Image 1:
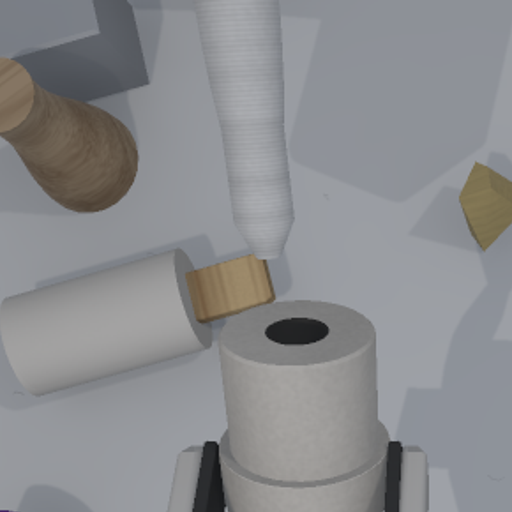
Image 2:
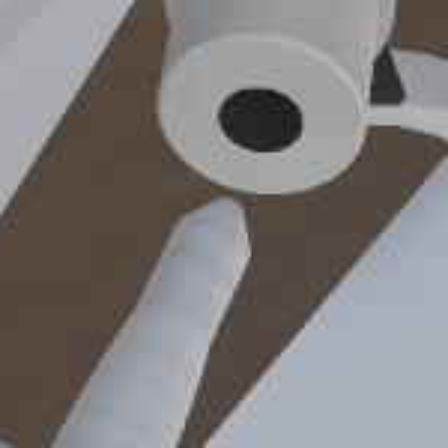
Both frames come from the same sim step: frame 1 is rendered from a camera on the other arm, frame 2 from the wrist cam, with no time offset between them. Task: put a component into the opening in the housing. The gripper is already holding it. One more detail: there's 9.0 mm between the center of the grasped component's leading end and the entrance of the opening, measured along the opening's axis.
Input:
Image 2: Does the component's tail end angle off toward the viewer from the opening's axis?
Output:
No
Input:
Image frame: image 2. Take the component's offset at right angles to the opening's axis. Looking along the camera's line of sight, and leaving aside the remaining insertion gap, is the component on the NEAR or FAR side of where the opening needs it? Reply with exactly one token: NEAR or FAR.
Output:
FAR
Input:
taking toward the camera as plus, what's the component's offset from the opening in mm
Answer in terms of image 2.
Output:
-2.7 mm
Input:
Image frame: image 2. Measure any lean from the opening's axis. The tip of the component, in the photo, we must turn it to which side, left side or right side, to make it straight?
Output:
left
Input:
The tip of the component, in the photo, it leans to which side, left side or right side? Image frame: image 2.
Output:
right
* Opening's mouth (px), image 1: (297, 331)
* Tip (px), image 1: (268, 257)
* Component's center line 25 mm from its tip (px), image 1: (240, 28)
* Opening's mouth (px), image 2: (261, 120)
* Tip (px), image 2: (228, 209)
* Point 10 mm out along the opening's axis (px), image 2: (249, 199)
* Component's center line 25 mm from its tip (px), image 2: (128, 420)
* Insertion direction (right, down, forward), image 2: [0.09, -0.84, 0.54]
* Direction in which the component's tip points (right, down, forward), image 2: [0.31, -0.81, 0.51]
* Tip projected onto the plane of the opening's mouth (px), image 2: (239, 139)
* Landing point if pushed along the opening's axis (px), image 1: (274, 326)
